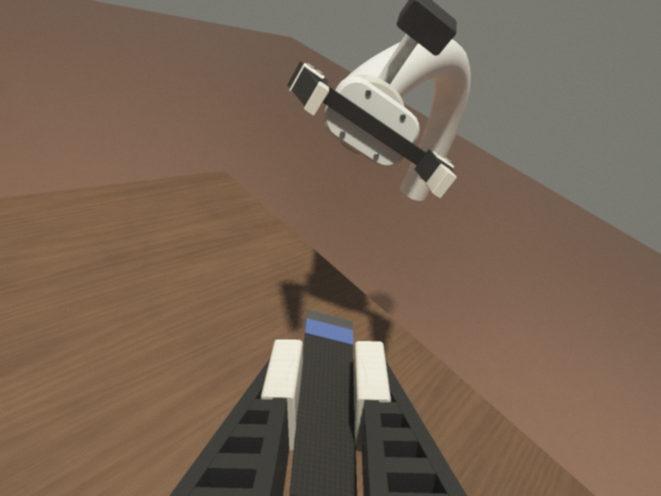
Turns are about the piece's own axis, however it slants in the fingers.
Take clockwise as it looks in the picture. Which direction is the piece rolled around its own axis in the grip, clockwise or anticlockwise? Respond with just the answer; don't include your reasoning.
clockwise
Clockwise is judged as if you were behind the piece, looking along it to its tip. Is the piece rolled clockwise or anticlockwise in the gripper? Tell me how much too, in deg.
clockwise, 19 degrees
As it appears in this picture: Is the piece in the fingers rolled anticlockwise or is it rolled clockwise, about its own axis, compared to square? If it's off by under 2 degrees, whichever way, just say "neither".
clockwise
